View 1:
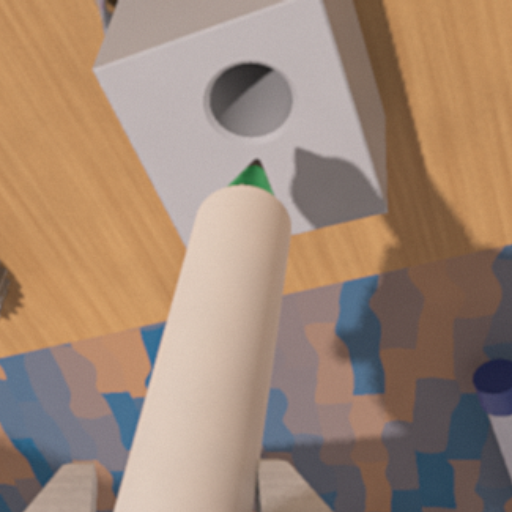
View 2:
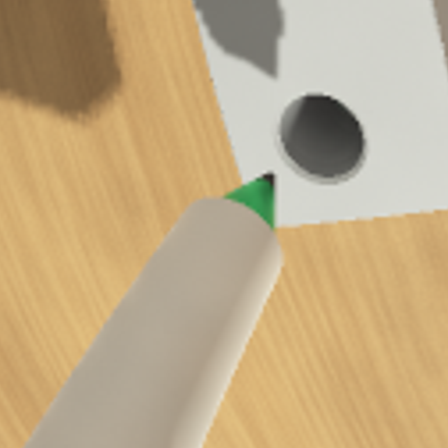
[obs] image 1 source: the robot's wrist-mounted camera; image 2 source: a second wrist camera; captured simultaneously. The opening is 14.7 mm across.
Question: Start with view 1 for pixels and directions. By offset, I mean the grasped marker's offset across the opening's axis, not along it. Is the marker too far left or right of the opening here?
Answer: right

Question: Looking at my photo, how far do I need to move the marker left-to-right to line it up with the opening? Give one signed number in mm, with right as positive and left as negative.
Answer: -2.5 mm

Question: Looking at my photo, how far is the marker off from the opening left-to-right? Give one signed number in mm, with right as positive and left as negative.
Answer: +2.5 mm

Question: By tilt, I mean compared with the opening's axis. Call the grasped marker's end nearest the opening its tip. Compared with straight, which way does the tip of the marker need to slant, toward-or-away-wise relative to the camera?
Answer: Toward the camera

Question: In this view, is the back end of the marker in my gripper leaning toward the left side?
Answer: Yes

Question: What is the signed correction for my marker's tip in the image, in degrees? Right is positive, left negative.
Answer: -2°

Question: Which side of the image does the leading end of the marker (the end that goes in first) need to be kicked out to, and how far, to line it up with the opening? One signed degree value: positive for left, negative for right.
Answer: 2°
